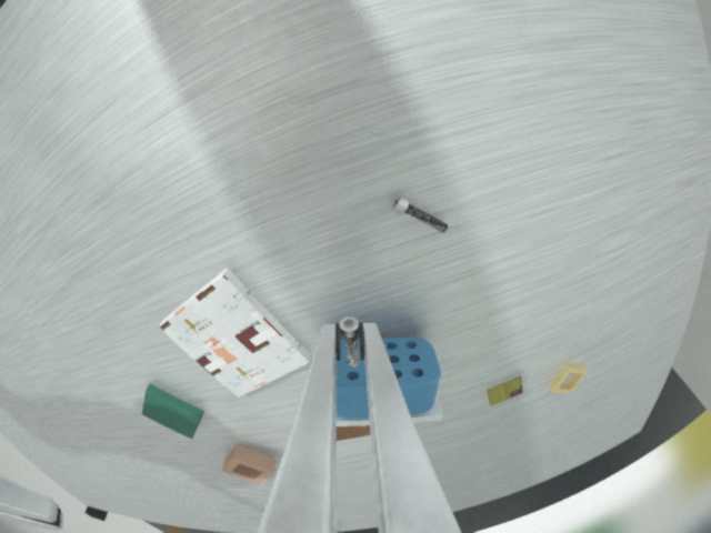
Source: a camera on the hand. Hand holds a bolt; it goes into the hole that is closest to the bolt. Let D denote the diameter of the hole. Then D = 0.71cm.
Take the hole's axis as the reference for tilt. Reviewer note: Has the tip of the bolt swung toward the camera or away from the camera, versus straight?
The tip has swung 10° away from the camera.
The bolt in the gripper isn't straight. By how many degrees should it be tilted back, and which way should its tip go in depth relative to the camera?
10°, tip toward the camera
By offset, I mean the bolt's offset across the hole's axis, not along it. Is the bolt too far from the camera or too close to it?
Too close to the camera, by 3.3 mm.
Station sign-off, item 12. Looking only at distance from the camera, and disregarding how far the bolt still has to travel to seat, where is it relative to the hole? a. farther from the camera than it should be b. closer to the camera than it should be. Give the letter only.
b
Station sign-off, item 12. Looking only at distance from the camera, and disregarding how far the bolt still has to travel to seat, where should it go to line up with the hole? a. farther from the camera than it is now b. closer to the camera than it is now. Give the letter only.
a
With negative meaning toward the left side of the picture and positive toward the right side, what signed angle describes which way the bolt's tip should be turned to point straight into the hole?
-3°
